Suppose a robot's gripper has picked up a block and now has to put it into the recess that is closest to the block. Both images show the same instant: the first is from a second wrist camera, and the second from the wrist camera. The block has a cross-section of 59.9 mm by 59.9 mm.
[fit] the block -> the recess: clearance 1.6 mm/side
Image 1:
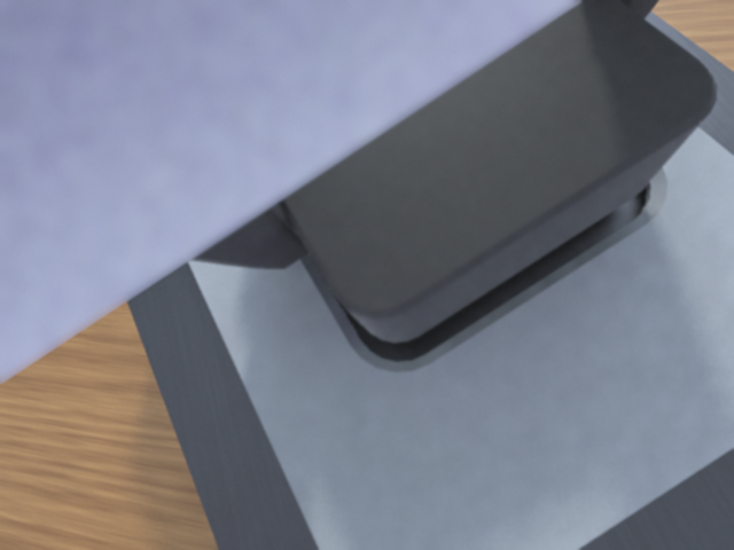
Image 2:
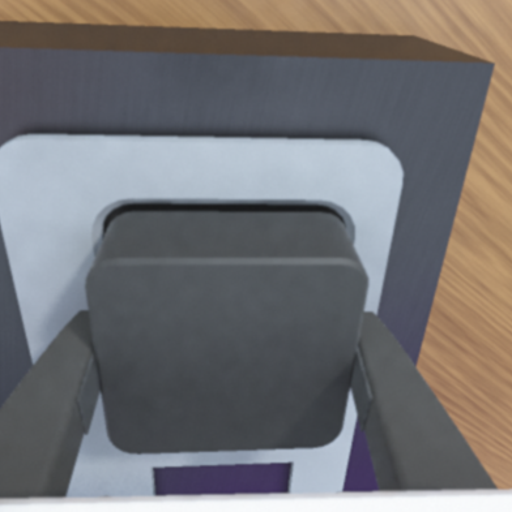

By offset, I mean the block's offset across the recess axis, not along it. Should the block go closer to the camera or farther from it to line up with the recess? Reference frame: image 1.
Closer
